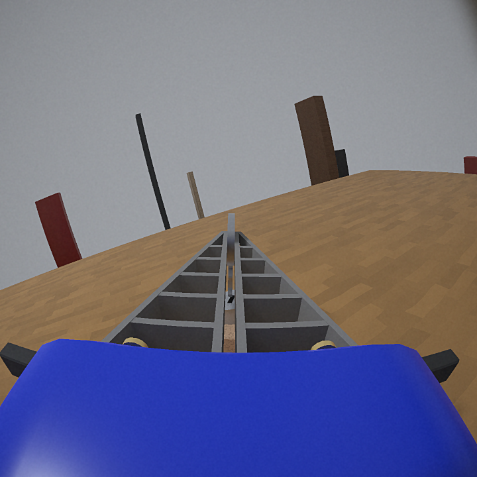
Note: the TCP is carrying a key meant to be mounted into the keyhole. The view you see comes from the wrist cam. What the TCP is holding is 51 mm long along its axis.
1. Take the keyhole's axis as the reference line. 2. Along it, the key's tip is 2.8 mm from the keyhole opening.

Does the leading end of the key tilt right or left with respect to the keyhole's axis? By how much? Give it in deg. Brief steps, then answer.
Leading end at (230, 295)
50 mm back along its center line: (231, 216)
If it were straight, that would be at (208, 217)
The difference has a component of 22.0 px right
At about 1.85 px/mm, that's 22.0 / 1.85 = 11.9 mm
Its tail end leans asin(11.9 / 50) = 14° that way, so its leading end points left
Answer: Left, 14°

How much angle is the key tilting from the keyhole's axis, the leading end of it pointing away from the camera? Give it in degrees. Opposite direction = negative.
7
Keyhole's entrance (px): (231, 299)
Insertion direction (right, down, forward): [0.23, 0.93, 0.29]
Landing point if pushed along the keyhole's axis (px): (231, 299)
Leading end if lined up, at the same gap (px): (230, 295)
